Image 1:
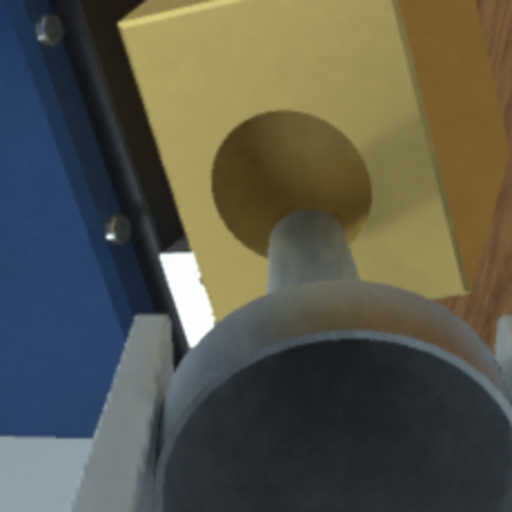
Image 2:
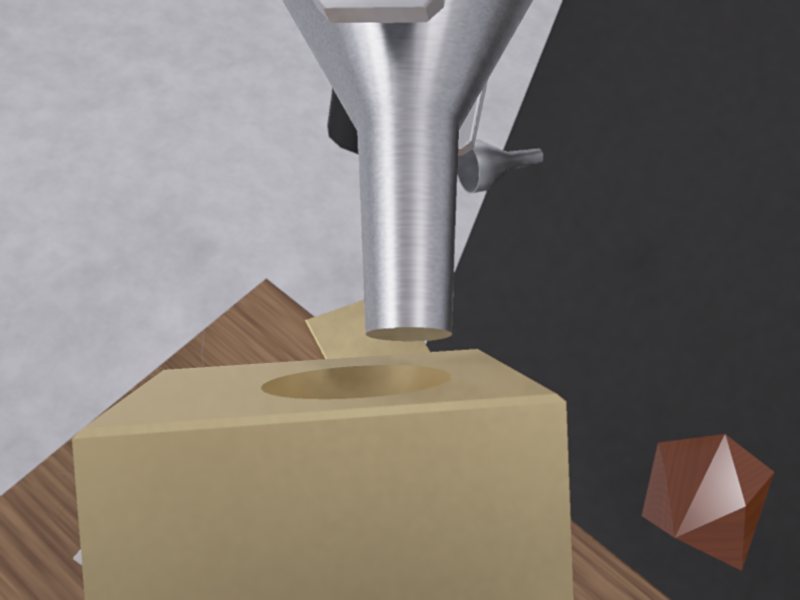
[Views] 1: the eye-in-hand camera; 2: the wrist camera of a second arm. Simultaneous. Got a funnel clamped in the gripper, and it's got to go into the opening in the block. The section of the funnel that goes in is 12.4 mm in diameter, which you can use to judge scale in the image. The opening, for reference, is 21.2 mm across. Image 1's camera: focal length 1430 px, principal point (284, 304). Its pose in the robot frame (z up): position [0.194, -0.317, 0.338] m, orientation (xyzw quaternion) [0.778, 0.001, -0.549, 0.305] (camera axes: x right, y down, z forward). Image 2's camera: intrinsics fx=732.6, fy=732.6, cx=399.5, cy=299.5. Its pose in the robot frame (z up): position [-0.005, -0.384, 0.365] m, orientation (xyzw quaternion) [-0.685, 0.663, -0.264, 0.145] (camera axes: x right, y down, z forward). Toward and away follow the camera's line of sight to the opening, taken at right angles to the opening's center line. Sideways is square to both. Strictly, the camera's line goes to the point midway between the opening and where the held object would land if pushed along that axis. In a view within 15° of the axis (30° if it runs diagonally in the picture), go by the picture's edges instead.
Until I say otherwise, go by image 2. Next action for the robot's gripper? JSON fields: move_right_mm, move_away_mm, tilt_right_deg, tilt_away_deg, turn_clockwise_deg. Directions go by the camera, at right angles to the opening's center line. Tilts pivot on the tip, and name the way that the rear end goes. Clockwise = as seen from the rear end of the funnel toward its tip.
{"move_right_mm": -6.1, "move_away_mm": -2.2, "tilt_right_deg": -3, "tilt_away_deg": -16, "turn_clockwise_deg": 0}
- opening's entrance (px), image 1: (290, 189)
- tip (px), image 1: (307, 245)
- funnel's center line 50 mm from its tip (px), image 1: (339, 461)
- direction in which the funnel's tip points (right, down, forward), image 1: [-0.05, -0.45, 0.89]
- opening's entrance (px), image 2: (356, 380)
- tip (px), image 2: (408, 334)
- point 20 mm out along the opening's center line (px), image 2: (346, 200)
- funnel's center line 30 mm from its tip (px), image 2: (408, 94)
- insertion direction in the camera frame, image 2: [0.05, 1.00, 0.06]
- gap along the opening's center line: 4.5 mm
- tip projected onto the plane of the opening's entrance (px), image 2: (410, 373)
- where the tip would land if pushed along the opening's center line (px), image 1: (315, 231)
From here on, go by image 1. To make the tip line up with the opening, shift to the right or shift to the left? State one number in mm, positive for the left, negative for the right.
5.6
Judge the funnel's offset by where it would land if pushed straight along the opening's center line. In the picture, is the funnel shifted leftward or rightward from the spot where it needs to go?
It's shifted rightward.
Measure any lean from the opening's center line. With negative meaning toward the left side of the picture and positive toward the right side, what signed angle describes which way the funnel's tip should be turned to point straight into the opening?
+14°
